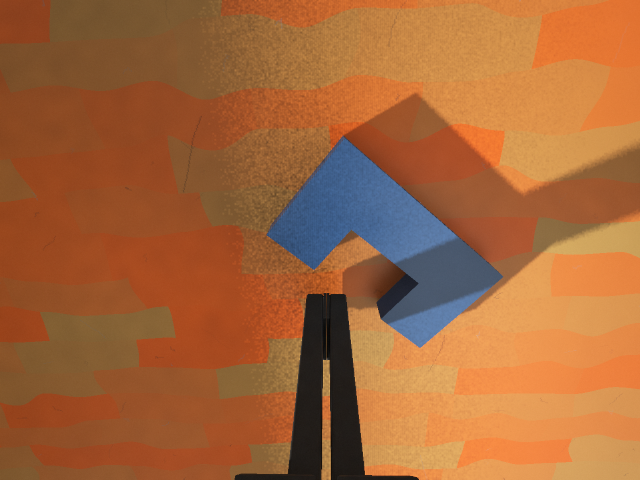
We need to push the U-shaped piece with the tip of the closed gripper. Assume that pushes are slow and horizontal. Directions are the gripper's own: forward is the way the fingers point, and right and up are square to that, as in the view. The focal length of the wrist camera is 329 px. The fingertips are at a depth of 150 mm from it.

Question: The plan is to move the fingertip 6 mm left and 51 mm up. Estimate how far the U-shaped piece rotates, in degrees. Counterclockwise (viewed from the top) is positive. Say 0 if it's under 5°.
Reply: -39
